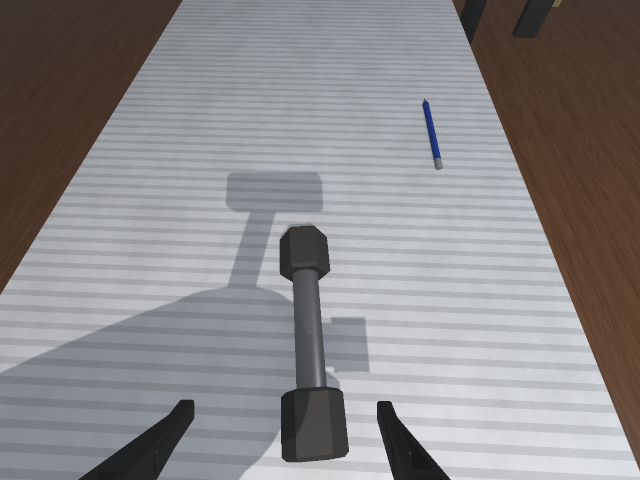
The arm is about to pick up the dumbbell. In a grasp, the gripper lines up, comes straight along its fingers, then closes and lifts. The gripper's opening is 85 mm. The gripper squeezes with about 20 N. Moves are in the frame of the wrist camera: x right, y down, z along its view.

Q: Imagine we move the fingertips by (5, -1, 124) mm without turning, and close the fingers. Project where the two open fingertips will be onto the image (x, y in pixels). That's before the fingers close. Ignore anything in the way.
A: (257, 330) and (356, 331)

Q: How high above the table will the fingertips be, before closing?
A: 22 mm

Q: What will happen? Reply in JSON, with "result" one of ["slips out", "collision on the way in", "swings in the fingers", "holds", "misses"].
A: {"result": "holds"}

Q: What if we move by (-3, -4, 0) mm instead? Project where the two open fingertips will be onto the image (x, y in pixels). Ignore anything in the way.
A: (187, 400) and (369, 401)

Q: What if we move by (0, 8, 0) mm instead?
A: (194, 426) and (376, 428)

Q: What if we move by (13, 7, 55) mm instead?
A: (249, 373) and (382, 374)

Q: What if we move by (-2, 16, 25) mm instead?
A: (208, 413) and (364, 414)

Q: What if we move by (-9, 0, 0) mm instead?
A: (174, 409) and (356, 410)

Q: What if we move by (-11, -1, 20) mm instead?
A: (188, 386) and (348, 388)

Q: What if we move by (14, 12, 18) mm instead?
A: (234, 413) and (396, 415)
